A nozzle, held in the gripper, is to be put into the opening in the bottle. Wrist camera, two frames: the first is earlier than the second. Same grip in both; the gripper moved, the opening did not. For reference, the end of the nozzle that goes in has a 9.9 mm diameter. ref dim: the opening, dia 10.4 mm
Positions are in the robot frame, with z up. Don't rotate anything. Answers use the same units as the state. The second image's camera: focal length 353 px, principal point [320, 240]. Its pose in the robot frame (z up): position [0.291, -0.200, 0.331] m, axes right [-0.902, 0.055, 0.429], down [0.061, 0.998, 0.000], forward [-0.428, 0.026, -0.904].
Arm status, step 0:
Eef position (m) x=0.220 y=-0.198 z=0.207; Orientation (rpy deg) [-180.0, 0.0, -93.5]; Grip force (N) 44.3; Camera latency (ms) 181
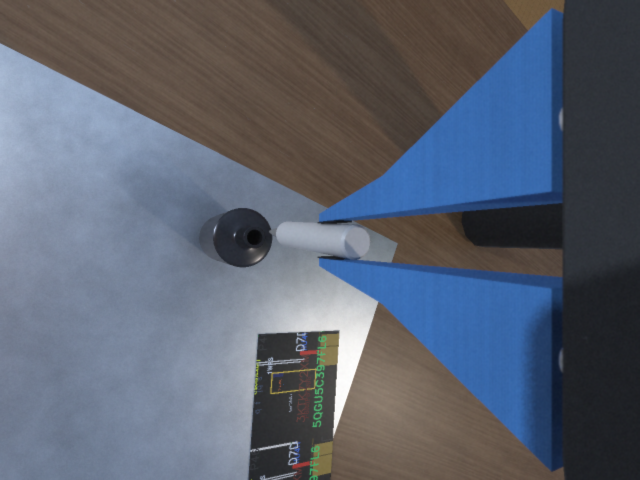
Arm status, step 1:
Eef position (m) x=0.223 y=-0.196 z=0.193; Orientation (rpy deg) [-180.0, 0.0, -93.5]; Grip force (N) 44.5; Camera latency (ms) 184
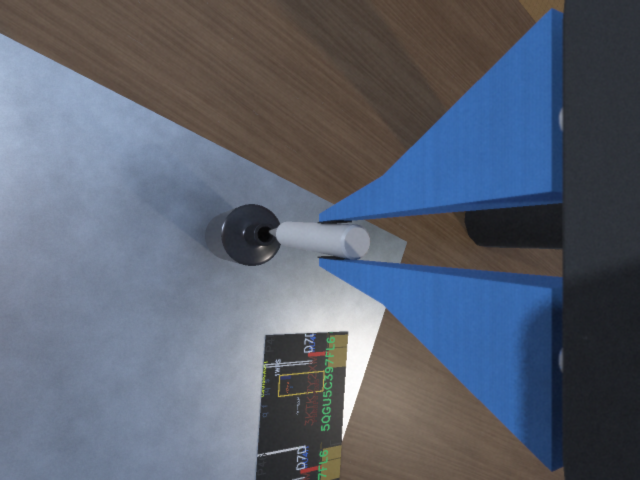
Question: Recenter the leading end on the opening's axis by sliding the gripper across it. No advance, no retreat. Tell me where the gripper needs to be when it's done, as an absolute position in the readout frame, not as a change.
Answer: x=0.224 y=-0.195 z=0.193
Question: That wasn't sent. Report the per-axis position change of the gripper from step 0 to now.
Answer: x=0.003 y=0.002 z=-0.014
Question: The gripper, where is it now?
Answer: x=0.223 y=-0.196 z=0.193
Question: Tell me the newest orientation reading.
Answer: [-180.0, 0.0, -93.5]
